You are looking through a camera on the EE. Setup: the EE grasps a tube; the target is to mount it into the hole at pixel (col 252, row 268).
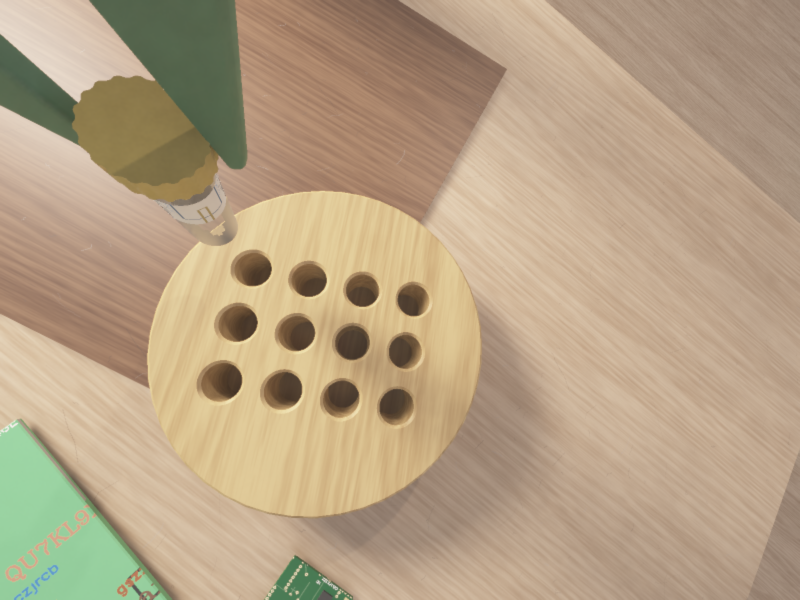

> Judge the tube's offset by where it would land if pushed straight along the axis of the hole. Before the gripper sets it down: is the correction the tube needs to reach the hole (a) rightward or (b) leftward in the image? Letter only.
a
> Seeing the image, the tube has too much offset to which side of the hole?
The left
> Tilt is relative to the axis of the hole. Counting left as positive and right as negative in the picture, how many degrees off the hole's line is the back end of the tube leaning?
-14°
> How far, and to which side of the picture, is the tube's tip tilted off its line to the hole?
14° to the left
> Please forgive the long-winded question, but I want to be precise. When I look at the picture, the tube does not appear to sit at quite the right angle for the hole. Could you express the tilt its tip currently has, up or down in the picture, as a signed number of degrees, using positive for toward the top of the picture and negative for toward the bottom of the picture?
+8°
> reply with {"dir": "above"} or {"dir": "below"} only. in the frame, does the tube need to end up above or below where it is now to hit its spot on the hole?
{"dir": "below"}
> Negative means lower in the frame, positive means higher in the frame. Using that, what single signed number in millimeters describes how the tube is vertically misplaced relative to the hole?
+8.5 mm
